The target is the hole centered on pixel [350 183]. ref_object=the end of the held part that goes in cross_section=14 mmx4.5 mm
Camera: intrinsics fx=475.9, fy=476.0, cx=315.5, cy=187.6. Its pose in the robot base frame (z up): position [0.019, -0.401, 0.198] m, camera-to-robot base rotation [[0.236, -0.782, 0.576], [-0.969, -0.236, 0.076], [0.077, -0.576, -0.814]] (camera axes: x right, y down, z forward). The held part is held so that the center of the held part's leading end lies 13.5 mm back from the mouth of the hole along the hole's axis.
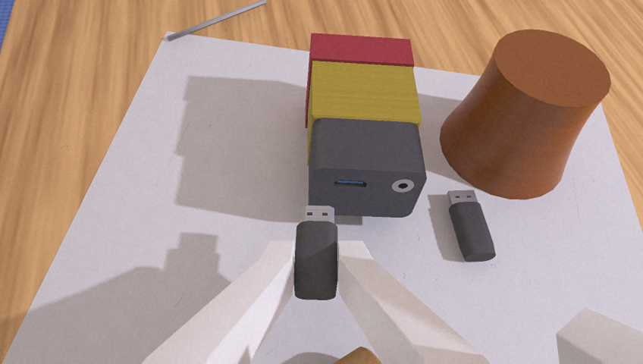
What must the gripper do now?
Turn the held part 4 degrees clockwise, as seen from its back end. Shift the held part 14 mm right and 2 mm farther from the camera. Then push it straight in.
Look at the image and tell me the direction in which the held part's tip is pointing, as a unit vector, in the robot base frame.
[0.98, 0.21, 0.01]
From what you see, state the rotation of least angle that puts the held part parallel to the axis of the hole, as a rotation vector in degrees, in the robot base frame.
[0, 0, 1]
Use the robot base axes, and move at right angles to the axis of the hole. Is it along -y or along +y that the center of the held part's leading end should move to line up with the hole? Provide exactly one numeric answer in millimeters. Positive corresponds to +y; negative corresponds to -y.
-14
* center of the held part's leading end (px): (317, 208)
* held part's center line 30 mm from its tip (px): (315, 274)
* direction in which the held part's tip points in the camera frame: [0.02, -0.82, 0.57]
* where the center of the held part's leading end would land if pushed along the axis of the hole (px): (317, 181)
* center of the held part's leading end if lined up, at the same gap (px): (351, 209)
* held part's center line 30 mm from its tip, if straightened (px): (317, 274)
